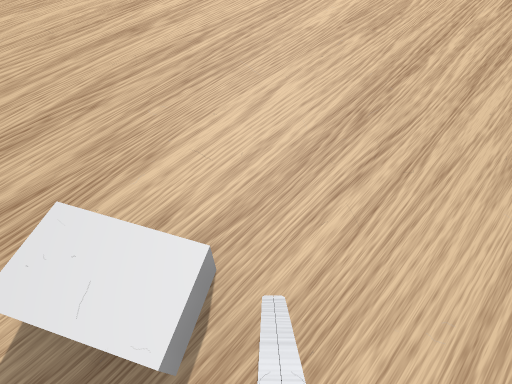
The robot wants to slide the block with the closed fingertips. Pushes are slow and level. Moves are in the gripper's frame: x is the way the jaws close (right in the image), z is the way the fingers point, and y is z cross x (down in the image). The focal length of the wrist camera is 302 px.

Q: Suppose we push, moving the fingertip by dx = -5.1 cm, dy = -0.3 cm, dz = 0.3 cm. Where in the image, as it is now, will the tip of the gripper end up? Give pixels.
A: (168, 290)

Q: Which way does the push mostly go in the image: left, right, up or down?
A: left

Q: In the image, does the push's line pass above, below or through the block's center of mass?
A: Through it

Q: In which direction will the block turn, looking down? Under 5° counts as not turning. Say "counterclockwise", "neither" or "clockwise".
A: neither

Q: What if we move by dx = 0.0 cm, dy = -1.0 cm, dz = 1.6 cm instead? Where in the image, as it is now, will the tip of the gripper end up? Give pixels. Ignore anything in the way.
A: (271, 265)

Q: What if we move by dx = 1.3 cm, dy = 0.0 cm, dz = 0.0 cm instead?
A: (299, 300)
